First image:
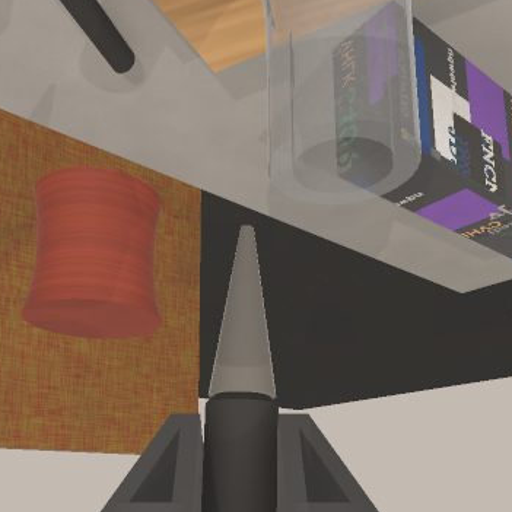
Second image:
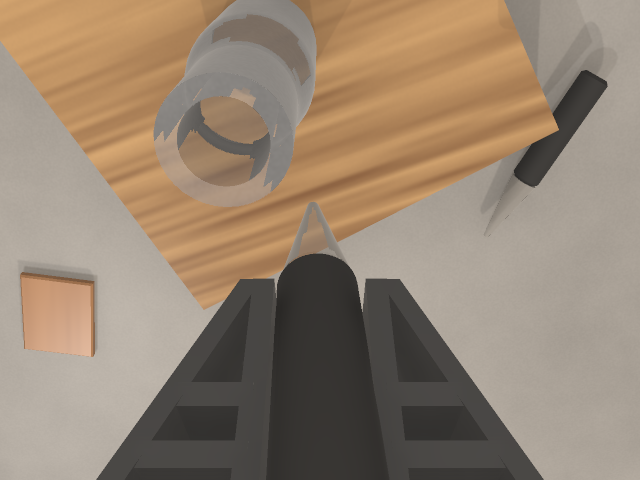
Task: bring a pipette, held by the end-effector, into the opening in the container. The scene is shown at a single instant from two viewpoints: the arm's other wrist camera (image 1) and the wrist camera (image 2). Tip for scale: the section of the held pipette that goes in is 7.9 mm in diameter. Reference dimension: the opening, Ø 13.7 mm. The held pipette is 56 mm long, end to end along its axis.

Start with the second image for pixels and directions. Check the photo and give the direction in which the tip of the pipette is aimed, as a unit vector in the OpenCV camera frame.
[-0.03, -0.44, 0.90]
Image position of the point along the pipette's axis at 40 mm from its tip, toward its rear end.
(323, 403)
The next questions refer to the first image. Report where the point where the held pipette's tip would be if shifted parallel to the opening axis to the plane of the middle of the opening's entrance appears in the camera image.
(246, 144)
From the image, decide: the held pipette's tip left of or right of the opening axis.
left
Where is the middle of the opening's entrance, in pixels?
(342, 167)
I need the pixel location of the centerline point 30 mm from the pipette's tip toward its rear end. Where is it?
(239, 475)
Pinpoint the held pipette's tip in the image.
(247, 228)
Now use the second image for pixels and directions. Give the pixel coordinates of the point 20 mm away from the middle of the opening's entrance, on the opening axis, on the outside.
(201, 194)
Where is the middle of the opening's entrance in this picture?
(223, 142)
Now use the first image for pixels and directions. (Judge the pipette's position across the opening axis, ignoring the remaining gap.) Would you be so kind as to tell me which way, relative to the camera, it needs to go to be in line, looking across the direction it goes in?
Away from the camera
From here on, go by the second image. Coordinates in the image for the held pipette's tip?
(313, 207)
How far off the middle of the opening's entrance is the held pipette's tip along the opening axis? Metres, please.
0.011 m
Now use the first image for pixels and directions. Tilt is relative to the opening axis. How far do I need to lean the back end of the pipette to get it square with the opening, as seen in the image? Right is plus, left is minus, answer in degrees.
1.8°
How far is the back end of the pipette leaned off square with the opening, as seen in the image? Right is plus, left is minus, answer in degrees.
-1.8°
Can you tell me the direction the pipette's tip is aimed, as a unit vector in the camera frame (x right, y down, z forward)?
[0.03, -0.98, 0.19]
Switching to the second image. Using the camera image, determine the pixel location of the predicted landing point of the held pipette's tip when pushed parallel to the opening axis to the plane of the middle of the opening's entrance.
(313, 177)
